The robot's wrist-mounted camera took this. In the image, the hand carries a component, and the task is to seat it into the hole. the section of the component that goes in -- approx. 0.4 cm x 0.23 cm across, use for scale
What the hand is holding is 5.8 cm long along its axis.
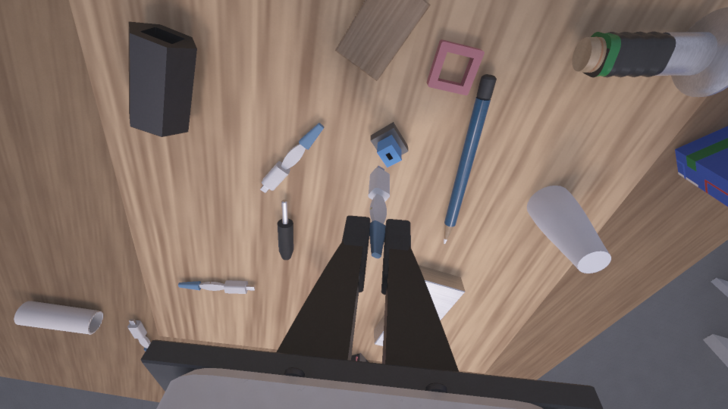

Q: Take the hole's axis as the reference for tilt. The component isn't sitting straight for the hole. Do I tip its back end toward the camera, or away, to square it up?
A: Toward

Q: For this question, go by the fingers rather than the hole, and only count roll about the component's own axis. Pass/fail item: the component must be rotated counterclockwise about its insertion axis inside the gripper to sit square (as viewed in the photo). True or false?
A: True

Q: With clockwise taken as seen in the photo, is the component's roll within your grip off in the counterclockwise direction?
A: No

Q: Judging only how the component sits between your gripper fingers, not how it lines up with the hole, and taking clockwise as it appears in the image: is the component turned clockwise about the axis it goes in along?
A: Yes

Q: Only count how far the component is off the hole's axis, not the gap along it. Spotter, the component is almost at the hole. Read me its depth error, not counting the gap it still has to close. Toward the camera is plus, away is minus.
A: -2.3 mm

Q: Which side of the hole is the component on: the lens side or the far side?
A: the far side

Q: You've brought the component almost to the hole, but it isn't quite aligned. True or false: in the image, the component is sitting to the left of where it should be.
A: True

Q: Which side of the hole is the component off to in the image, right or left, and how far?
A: Left, 4.5 mm

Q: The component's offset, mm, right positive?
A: -4.5 mm
